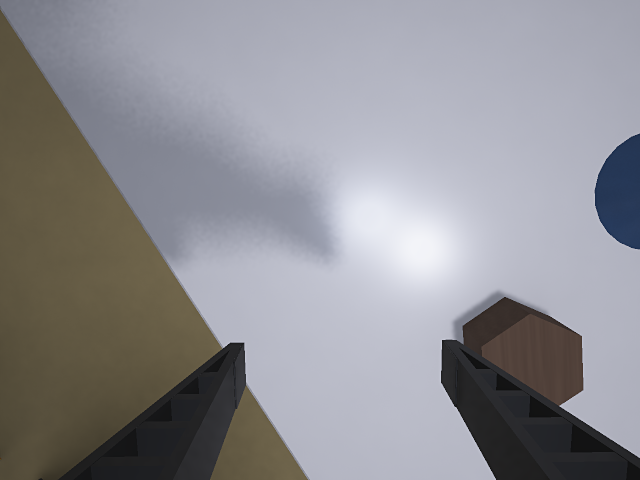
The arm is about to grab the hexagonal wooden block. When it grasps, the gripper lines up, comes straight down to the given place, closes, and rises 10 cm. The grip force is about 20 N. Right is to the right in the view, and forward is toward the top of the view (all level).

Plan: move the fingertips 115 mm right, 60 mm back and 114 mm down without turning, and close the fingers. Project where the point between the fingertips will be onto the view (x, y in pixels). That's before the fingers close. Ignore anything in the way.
(516, 378)

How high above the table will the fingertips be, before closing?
14 mm

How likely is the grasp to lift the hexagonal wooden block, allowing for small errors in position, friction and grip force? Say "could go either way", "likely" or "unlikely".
likely

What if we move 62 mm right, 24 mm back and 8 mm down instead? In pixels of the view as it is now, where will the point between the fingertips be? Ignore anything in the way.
(501, 413)

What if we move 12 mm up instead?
(344, 376)

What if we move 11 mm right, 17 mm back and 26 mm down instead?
(364, 374)

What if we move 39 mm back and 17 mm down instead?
(340, 433)

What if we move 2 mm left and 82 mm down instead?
(332, 300)

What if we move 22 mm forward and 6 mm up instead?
(344, 308)

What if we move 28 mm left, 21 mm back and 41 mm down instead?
(279, 367)
